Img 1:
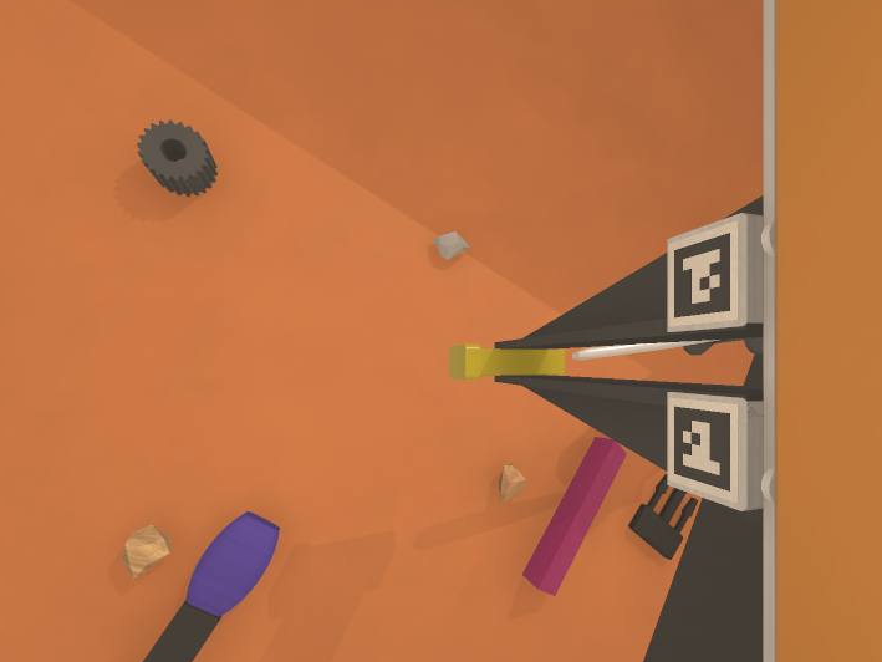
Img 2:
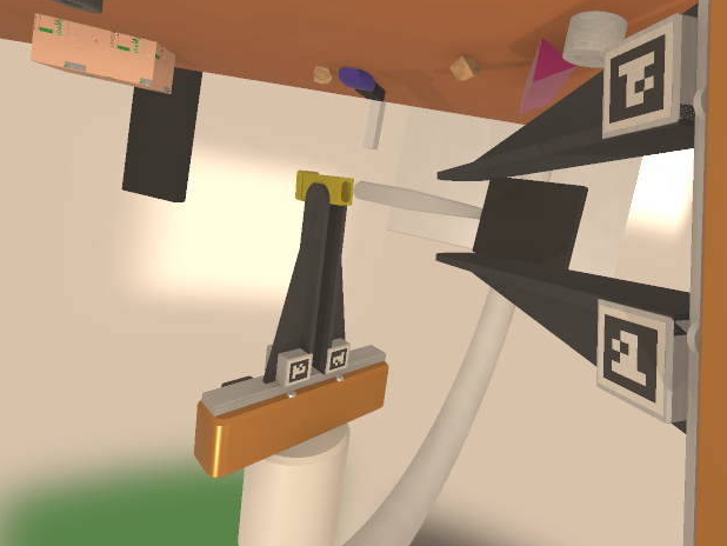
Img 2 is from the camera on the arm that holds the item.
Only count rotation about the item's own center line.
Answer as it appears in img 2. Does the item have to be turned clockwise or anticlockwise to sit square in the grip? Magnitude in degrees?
anticlockwise, 10°
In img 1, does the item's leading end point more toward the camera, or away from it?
toward
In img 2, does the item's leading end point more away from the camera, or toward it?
away
